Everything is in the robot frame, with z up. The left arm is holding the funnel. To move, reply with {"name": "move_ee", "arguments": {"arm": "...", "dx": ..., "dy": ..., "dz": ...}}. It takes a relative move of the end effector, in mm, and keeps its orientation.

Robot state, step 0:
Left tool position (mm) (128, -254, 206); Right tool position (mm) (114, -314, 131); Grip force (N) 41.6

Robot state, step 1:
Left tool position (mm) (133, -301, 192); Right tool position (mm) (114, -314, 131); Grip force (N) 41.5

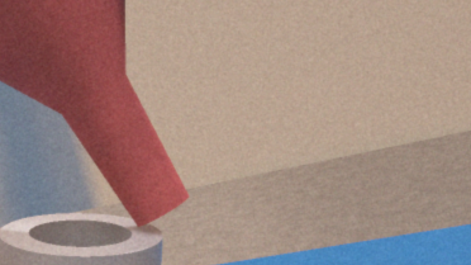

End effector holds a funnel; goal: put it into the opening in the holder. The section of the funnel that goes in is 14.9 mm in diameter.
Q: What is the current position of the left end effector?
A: (133, -301, 192)
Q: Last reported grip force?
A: 41.5 N
